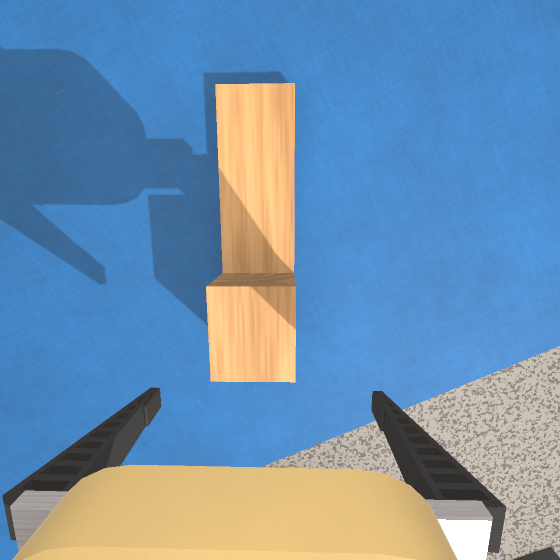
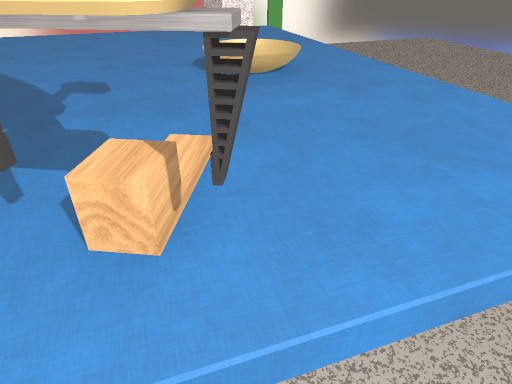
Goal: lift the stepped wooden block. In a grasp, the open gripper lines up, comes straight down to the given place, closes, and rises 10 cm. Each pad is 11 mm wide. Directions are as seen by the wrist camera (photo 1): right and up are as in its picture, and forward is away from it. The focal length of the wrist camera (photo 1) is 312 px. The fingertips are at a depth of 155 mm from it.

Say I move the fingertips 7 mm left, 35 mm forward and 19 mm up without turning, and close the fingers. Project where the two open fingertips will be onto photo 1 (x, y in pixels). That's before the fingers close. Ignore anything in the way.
(170, 344) and (342, 346)

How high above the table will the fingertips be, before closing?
19 mm

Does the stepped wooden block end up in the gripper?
Yes.

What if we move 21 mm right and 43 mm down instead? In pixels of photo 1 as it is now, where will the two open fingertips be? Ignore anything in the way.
(202, 483) and (413, 488)

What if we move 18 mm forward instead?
(173, 384) and (361, 387)

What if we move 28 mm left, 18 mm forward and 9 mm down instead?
(123, 401) and (311, 404)
